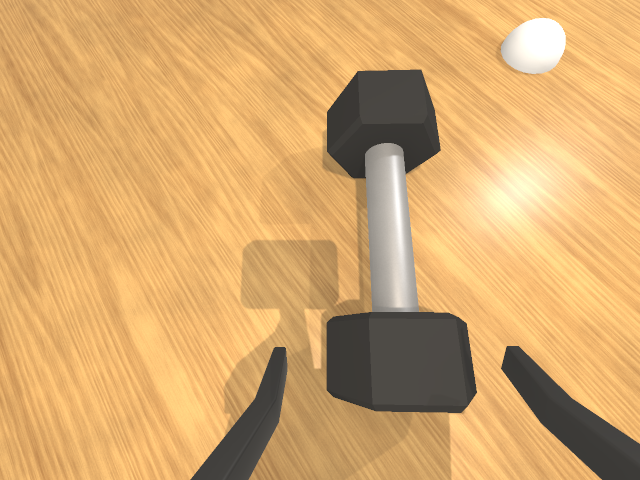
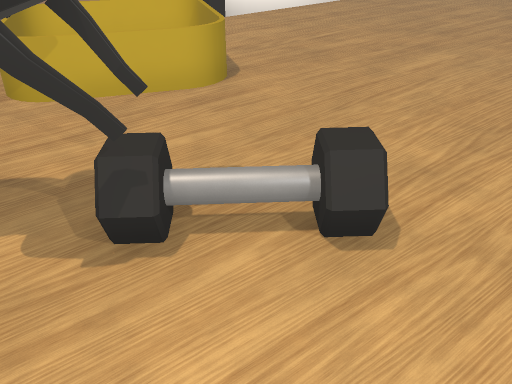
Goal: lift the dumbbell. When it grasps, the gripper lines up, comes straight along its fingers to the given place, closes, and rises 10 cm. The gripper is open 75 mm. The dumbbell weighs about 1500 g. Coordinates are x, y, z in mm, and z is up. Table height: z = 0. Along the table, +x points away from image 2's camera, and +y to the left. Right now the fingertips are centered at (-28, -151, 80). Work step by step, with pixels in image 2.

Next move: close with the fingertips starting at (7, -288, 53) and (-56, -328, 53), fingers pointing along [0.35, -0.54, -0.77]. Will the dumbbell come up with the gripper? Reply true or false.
Open fingertips: (339, 127) and (422, 166)
Their height above the table: 53 mm
Way in: clear.
The fingers overlap it by 17 mm from their tips.
They meet a corner or a slope.
That's too steep for friction to hold.
Answer: false
